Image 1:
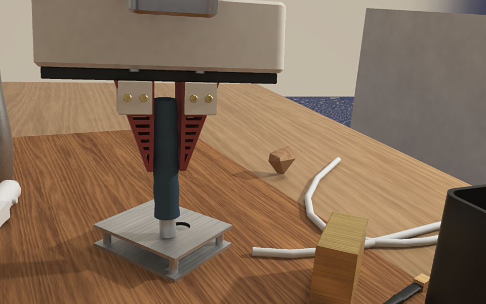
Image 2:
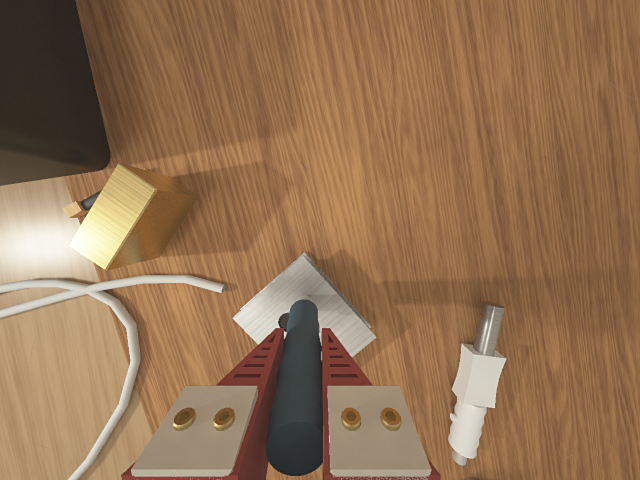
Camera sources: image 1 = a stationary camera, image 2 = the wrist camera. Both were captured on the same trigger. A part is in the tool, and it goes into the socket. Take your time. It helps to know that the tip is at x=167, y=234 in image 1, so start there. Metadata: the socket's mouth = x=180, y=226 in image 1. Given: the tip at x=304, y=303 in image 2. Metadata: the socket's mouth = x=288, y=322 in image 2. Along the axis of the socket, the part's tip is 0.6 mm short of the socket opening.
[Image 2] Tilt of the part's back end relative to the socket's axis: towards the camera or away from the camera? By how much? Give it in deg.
away, 1 deg
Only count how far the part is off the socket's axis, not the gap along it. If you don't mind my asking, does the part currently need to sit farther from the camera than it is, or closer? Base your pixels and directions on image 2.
farther
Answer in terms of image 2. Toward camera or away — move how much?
13.4 mm away from the camera.
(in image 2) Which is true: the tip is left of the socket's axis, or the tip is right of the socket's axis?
right
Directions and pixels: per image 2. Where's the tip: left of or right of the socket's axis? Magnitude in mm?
right, 6.2 mm
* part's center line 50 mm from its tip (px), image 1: x=165, y=151
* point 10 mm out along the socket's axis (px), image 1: x=181, y=210
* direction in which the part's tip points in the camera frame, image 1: [-0.01, 0.96, 0.29]
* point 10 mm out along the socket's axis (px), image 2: x=285, y=331
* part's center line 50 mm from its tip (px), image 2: x=301, y=361
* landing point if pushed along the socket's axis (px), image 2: x=304, y=302
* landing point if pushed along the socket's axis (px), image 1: x=167, y=235
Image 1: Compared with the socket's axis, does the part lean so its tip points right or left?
right
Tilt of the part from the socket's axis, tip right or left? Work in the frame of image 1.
right
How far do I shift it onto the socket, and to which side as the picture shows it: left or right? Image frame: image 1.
7.4 mm to the right
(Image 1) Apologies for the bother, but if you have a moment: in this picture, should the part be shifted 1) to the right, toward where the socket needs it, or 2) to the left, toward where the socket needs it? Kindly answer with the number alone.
1
